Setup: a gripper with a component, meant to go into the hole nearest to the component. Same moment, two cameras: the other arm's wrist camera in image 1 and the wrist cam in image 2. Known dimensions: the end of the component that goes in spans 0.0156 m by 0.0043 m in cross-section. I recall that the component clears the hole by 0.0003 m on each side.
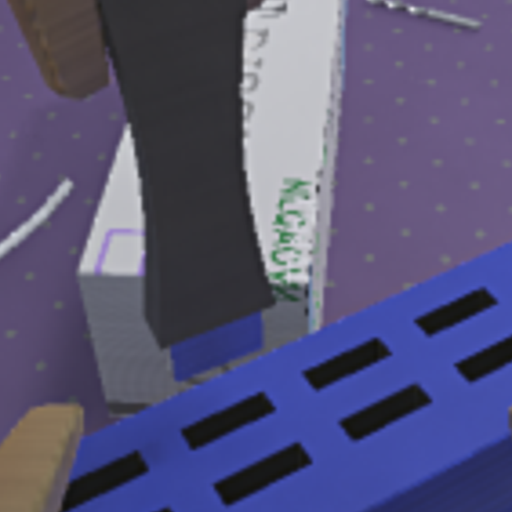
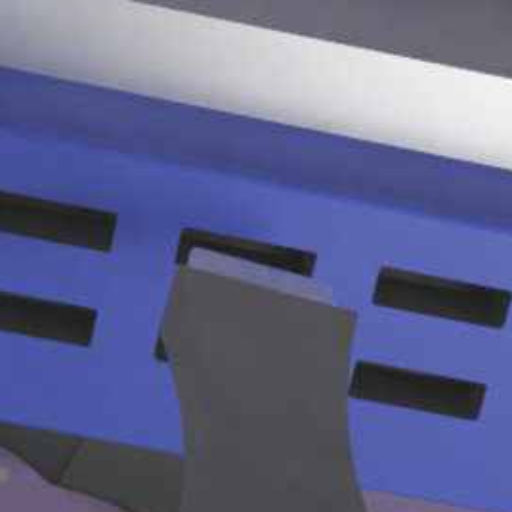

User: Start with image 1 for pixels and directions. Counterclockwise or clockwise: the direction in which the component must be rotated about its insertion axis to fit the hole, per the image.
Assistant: counterclockwise
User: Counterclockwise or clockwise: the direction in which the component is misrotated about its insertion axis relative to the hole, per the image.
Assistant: clockwise
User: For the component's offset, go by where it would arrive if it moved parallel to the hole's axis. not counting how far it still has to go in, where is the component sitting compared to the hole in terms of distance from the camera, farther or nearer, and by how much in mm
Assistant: farther, 2 mm
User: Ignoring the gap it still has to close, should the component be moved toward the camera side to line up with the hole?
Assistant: Yes
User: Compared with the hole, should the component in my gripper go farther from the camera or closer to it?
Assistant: It should go closer to the camera.
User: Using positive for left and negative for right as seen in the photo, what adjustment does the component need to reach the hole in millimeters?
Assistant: -1 mm
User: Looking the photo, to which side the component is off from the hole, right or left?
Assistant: Left
